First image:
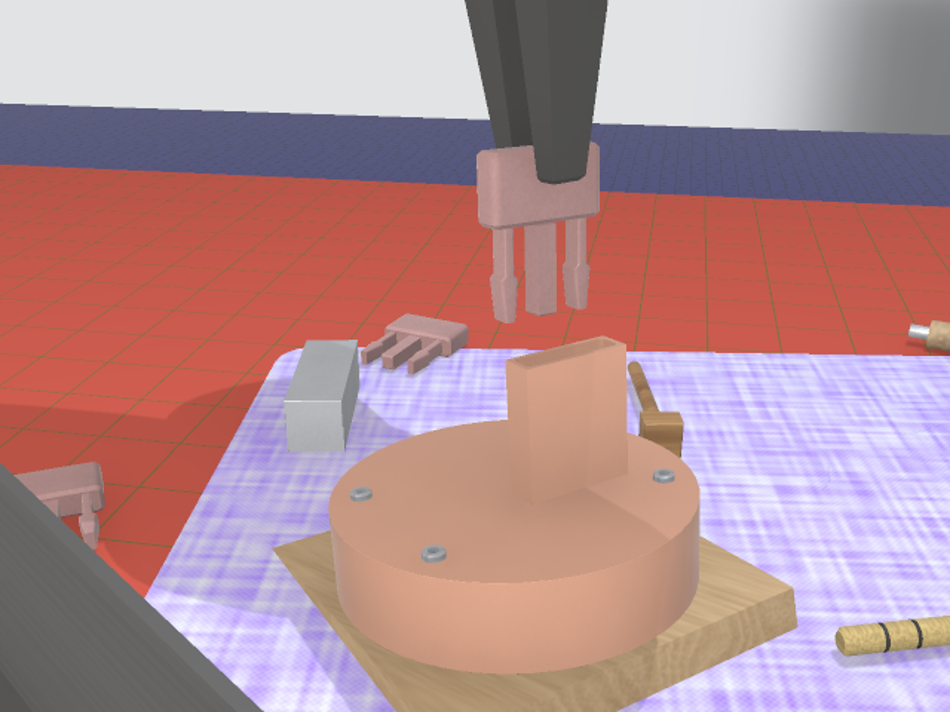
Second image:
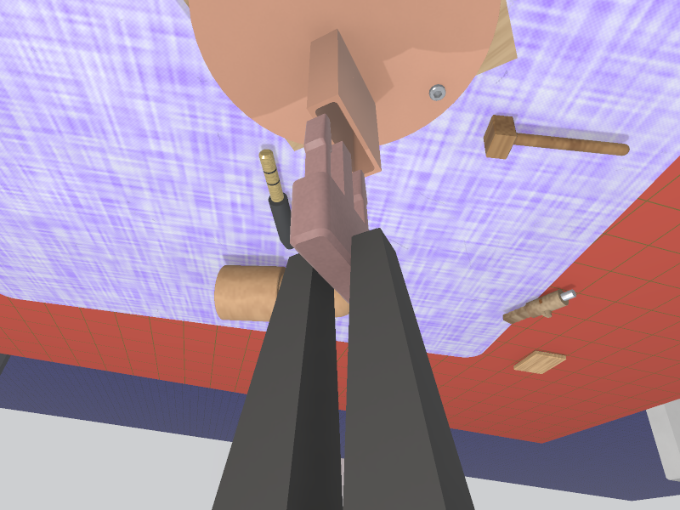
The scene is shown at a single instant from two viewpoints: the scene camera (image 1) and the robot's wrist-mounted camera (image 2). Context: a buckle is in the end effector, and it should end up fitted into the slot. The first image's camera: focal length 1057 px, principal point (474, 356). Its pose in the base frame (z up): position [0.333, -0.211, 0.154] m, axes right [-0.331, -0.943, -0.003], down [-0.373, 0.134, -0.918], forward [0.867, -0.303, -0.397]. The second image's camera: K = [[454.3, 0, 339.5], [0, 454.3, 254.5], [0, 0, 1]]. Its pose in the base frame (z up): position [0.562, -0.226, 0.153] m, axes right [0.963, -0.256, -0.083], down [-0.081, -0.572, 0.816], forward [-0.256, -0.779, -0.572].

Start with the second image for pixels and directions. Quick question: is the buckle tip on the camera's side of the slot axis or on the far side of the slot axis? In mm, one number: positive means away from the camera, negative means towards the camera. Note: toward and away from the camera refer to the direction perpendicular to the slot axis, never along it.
-6

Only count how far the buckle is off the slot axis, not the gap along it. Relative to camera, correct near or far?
Far

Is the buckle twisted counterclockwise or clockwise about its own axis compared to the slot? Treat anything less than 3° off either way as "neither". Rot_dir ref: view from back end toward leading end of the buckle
neither

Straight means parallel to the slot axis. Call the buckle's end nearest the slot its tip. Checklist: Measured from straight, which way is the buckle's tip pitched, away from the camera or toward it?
The tip is pitched 2° toward the camera.

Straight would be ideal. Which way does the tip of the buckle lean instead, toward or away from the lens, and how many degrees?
Toward the lens, 2°

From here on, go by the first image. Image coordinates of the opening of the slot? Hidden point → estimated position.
(566, 352)

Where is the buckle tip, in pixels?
(541, 313)

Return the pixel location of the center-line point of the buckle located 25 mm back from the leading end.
(539, 201)

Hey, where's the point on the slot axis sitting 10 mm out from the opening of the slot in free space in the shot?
(565, 309)

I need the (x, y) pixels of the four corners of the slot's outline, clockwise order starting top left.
(512, 360), (601, 337), (618, 344), (528, 367)

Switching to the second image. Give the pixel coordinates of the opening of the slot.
(346, 142)

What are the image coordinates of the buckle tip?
(337, 150)

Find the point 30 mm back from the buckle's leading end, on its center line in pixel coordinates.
(340, 249)

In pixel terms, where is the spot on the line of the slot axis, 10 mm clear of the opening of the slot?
(347, 167)

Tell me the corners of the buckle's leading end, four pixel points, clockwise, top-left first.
(305, 121), (325, 113), (364, 175), (346, 182)

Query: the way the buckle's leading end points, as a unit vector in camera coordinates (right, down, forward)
[-0.03, -0.81, 0.59]

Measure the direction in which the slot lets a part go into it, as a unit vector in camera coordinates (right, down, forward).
[-0.01, -0.79, 0.61]

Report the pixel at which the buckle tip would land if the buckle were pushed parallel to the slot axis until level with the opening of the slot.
(336, 123)

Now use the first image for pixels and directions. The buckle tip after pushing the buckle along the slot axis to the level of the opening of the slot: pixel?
(542, 357)

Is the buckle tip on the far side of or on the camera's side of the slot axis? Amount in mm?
camera's side, 3 mm
